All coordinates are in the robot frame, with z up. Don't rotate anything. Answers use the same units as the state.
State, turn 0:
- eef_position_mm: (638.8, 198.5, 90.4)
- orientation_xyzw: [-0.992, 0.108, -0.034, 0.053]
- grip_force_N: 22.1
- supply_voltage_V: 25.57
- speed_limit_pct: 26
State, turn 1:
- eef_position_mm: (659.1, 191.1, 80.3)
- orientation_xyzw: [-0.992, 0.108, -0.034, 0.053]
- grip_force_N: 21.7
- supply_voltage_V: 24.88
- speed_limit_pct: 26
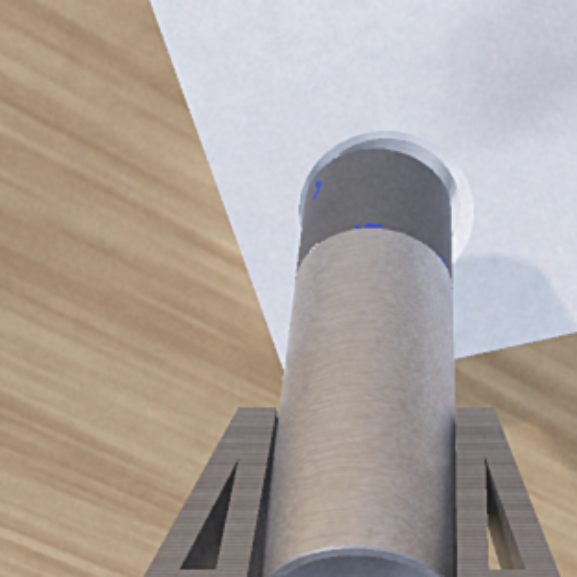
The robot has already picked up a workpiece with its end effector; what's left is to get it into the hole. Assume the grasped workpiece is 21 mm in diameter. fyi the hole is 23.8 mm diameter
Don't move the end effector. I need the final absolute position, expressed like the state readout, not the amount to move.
(659.1, 191.1, 80.3)
